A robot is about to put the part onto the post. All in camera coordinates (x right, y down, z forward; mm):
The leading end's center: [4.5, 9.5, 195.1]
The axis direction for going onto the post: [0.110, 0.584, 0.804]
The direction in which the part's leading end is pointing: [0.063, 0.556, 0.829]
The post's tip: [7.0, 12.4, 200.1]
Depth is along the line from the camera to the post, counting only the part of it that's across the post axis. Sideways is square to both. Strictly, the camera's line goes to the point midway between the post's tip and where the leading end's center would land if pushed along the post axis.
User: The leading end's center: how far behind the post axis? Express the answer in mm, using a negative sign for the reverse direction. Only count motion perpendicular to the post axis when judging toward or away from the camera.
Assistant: -0.4

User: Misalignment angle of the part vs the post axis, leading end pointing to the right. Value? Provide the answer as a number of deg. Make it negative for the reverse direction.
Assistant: -2.5

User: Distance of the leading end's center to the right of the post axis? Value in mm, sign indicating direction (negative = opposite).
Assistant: -1.9

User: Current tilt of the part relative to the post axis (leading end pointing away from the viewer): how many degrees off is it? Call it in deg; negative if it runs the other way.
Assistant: 2.4
